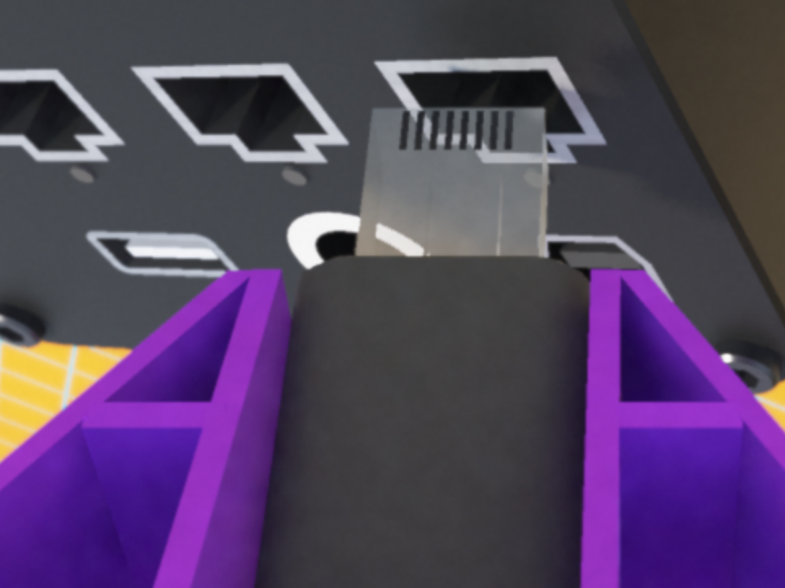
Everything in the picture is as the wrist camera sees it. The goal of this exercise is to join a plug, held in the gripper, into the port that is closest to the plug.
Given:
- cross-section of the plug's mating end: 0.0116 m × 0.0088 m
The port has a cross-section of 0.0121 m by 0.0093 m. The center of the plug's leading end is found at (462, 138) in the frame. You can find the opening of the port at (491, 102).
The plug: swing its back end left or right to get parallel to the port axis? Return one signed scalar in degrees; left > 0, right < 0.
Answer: +13
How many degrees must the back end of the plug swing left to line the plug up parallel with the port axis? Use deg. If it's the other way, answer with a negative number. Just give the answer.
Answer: +13
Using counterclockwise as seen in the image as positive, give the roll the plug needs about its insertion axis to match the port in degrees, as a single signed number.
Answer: 20
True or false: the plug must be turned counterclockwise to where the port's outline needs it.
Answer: True
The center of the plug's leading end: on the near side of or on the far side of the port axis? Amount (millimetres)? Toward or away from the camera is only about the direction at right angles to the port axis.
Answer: Near side, 0.3 mm
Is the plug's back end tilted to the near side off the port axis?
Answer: Yes
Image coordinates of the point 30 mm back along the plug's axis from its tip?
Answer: (433, 518)
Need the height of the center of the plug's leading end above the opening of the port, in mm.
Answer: 3.8 mm
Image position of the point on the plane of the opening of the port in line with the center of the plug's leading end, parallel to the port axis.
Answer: (479, 95)
